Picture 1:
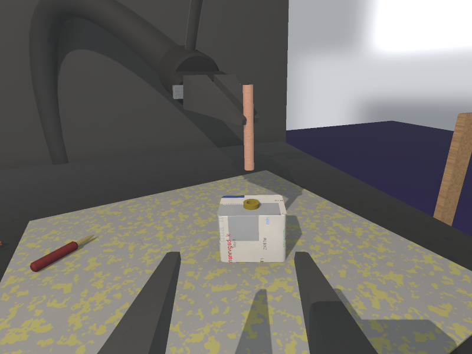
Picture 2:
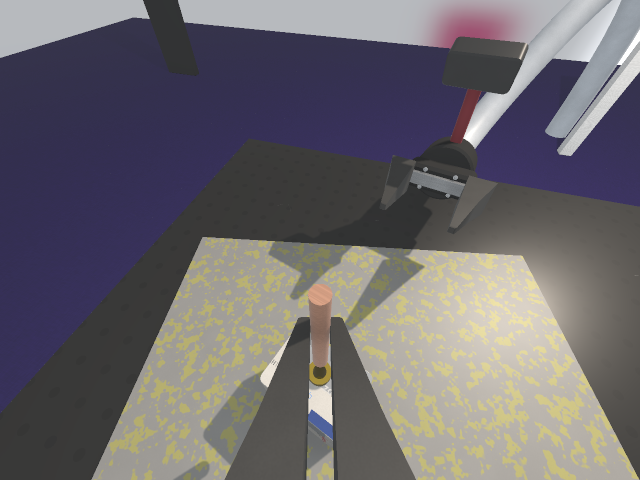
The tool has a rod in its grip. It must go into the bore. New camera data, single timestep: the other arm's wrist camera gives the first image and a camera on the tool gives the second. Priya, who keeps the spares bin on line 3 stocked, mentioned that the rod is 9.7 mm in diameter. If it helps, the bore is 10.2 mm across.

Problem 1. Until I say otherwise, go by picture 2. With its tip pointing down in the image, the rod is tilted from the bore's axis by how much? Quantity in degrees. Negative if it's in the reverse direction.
0
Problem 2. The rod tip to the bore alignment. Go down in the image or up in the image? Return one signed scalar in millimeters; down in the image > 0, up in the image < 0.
-2.3
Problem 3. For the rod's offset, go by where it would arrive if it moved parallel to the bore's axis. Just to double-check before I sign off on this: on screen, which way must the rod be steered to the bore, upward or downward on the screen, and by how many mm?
Upward, 2.3 mm
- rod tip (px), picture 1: (249, 169)
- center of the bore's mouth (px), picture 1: (251, 202)
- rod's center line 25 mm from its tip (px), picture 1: (248, 145)
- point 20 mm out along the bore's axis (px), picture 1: (250, 185)
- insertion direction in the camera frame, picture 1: [0.04, 0.94, 0.35]
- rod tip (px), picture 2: (320, 359)
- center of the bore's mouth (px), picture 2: (319, 371)
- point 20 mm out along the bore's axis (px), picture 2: (319, 363)
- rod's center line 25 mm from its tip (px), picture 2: (320, 345)
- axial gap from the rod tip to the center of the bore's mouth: 37.3 mm
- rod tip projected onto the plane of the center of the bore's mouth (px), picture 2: (319, 375)
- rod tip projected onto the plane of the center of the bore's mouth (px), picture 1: (250, 201)
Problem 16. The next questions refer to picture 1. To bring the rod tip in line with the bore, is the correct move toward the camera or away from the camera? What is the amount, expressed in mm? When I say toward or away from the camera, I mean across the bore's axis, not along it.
2.0 mm toward
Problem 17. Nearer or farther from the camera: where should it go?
nearer
